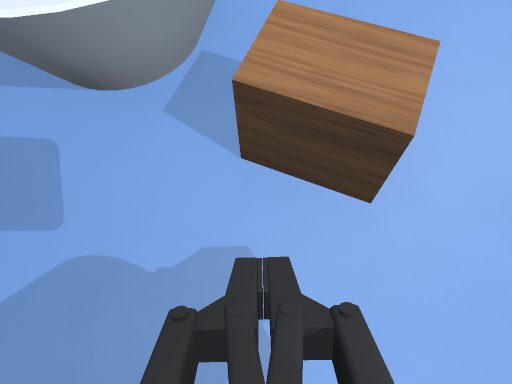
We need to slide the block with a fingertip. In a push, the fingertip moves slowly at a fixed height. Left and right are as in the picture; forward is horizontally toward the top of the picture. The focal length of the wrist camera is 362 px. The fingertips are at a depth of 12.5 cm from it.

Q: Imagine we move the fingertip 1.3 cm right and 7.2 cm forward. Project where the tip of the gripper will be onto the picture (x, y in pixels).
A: (292, 105)

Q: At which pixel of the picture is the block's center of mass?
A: (327, 107)

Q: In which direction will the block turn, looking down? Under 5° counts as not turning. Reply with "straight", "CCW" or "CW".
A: CW

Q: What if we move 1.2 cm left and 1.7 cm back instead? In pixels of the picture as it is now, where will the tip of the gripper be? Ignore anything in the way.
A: (227, 321)

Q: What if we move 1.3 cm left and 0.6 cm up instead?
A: (221, 266)
